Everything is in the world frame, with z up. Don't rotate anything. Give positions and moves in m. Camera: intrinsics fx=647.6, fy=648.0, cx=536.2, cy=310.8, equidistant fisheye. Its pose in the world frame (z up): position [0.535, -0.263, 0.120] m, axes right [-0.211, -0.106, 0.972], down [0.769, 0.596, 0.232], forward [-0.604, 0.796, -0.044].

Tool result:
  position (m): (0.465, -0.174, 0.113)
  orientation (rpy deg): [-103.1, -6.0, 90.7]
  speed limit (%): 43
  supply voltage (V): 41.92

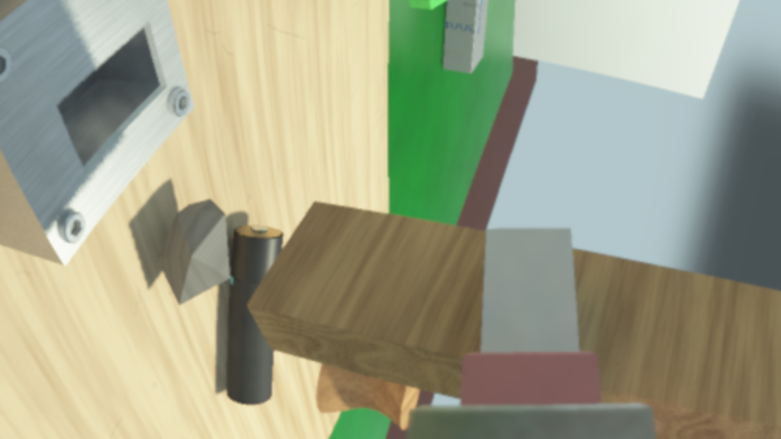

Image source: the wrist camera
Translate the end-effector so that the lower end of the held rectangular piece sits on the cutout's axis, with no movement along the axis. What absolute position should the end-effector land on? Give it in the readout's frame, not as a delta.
(0.452, -0.201, 0.113)
